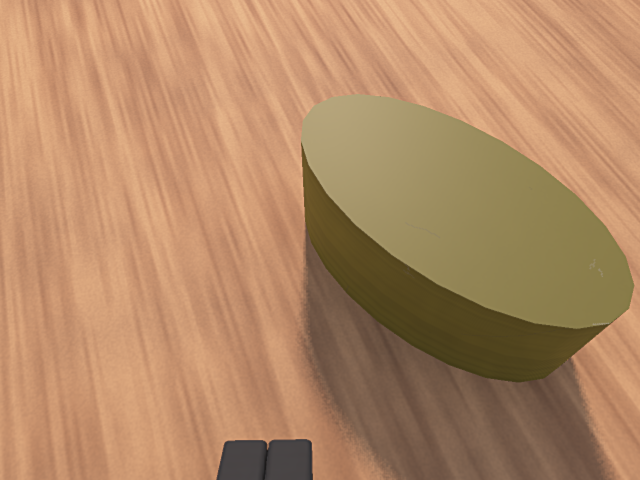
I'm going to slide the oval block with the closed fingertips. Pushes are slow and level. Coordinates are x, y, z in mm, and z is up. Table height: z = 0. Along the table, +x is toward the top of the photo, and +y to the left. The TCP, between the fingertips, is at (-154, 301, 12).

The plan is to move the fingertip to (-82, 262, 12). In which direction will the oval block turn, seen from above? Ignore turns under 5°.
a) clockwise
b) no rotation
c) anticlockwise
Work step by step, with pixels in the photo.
The push goes from (269, 463) to (426, 176).
In the photo, it goes mostly up.
The center of mass is at (436, 235). Projected to the push's height, it's at (433, 246).
The push's line passes left of the center of mass.
Pushing up, left of the center of mass, turns it clockwise.
Answer: a

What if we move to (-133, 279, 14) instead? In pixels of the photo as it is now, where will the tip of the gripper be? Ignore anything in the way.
(376, 357)

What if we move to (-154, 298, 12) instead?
(284, 463)
